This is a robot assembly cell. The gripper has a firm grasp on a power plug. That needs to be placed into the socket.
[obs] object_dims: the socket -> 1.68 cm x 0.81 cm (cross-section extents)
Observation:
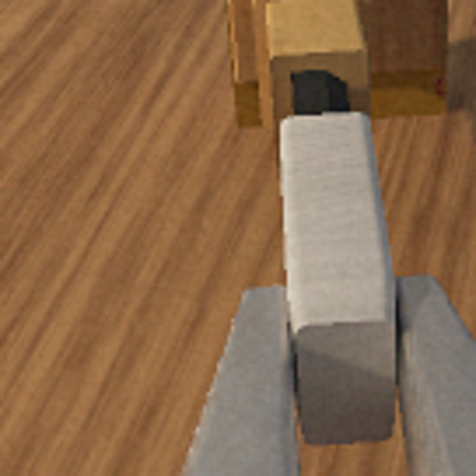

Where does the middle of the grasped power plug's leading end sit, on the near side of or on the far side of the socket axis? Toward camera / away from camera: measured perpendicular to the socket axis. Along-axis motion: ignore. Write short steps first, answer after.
Tip at (321, 116), socket at (321, 118)
Gap along the axis ≈ 1.3 mm
Pushed straight in, it lands at (320, 112)
Its miss has a component of 6.6 px to the near side
Scale that way ≈ 5.68 px/mm
Offset = 6.6 / 5.68 = 1.2 mm
=> near side

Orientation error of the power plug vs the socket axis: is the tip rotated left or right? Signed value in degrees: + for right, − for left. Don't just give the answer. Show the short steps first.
Tip at (321, 116)
50 mm back along its center line: (344, 360)
If it were straight, that would be at (351, 361)
The difference has a component of 7.0 px left
At about 8.85 px/mm, that's 7.0 / 8.85 = 0.8 mm
Its rear end leans asin(0.8 / 50) = 1° that way, so its tip points right
=> 1
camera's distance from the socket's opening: 17.7 cm
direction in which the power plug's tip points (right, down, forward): [-0.04, -0.64, 0.77]
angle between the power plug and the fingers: 4 degrees
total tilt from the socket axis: 1 degree
